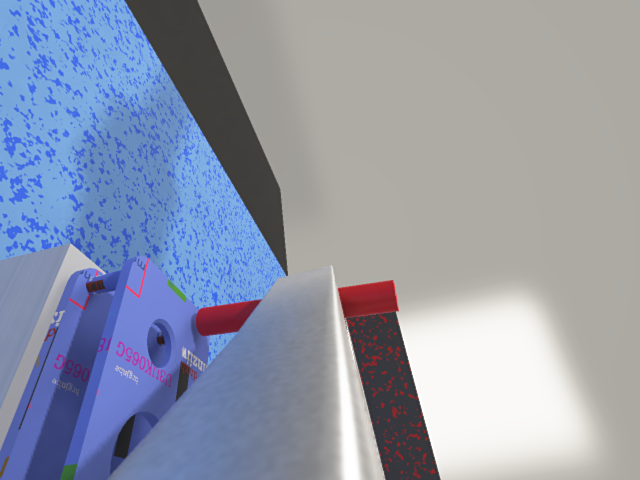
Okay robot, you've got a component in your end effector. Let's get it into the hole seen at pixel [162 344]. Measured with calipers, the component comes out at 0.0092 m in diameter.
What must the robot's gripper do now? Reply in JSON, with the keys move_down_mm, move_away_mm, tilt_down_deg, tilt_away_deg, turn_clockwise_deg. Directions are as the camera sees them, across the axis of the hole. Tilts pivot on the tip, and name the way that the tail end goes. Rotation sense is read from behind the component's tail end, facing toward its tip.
{"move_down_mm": 3.9, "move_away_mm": -21.5, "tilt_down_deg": -4, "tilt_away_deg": 6, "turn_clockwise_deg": 0}
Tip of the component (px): [203, 321]
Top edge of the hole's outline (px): [159, 322]
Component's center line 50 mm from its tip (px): [354, 301]
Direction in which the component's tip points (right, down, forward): [-0.96, 0.17, 0.21]
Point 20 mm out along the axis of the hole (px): [232, 329]
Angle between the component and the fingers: 80 degrees
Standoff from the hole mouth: 2 mm
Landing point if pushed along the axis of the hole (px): [196, 323]
